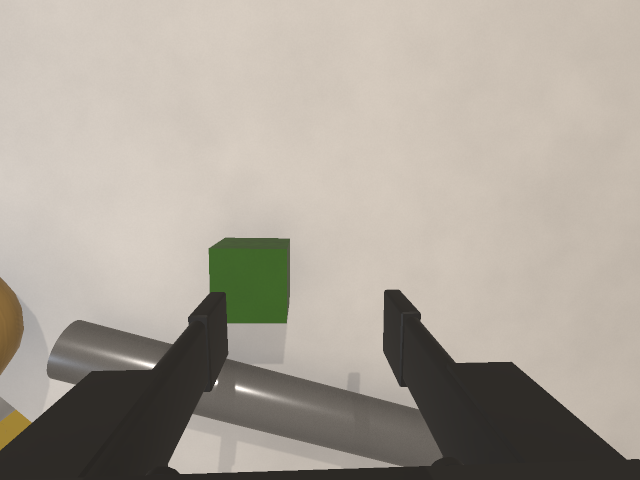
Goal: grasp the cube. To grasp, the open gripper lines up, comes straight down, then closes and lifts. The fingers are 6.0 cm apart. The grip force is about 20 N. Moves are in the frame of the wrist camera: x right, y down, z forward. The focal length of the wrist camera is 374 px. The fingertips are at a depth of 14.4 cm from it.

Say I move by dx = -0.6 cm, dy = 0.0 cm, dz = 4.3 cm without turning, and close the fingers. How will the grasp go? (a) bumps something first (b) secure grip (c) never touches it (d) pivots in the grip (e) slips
a

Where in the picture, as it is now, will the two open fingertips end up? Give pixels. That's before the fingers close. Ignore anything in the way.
(236, 304) and (356, 302)

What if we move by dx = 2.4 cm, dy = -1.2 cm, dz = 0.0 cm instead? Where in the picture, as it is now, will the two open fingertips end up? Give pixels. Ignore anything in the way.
(289, 292) and (444, 290)

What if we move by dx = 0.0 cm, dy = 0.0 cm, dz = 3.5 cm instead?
(245, 307) and (371, 305)

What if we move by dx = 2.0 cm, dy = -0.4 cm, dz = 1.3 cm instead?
(282, 307) and (424, 305)

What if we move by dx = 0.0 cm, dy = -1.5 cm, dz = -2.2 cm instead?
(210, 293) and (394, 290)

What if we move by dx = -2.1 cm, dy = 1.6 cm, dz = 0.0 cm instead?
(171, 366) and (328, 362)

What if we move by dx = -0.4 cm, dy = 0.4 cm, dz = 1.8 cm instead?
(228, 324) and (366, 322)

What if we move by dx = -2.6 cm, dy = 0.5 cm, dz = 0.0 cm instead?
(159, 336) and (316, 333)

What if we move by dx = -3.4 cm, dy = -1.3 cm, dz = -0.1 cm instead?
(137, 291) and (295, 288)
